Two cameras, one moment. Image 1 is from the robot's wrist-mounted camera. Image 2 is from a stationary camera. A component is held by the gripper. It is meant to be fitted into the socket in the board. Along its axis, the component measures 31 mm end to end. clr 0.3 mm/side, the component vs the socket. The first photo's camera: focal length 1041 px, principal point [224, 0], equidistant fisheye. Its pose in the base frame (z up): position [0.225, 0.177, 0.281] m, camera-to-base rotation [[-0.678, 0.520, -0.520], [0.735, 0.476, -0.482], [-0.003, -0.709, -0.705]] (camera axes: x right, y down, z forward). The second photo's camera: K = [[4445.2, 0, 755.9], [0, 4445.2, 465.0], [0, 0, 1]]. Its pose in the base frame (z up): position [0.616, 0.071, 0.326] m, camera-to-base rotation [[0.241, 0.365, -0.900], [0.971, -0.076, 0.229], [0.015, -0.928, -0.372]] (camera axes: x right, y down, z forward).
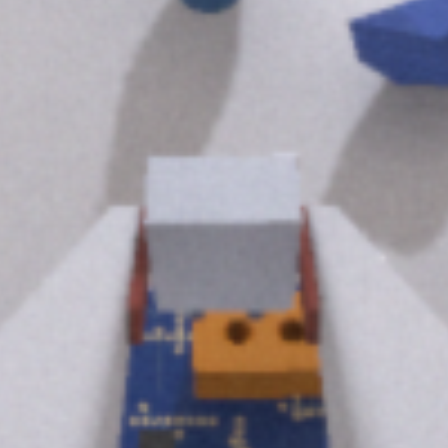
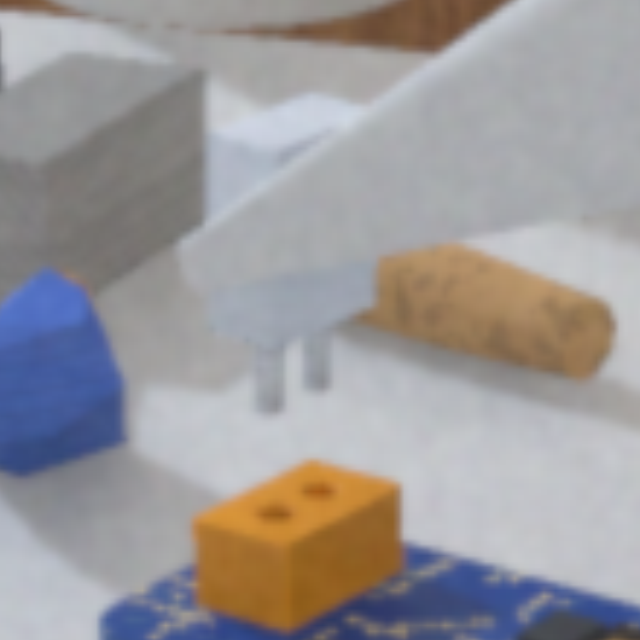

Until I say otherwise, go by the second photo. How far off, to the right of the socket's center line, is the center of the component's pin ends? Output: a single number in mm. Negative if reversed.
-0.3

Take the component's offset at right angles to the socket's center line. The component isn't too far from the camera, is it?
No, it isn't.

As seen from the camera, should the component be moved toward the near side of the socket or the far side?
far

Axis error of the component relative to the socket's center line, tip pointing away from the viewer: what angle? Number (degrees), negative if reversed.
2
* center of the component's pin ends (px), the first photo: [225, 311]
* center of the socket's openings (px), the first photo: [265, 331]
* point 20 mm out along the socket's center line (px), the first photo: [269, 263]
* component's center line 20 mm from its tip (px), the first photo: [223, 238]
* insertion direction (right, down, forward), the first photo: [0.00, 0.71, 0.70]
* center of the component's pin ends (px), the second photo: [292, 398]
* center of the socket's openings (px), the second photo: [298, 501]
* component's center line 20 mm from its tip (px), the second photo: [293, 222]
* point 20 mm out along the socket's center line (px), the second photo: [294, 329]
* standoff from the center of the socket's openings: 14.8 mm
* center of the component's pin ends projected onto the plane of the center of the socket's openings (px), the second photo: [295, 527]
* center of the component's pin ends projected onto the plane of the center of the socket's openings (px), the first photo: [225, 357]

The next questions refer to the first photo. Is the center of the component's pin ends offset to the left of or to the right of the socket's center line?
left

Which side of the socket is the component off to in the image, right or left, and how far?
Left, 5.7 mm

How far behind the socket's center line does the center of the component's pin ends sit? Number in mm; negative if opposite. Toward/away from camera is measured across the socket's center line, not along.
-4.6

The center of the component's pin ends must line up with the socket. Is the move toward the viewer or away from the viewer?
away
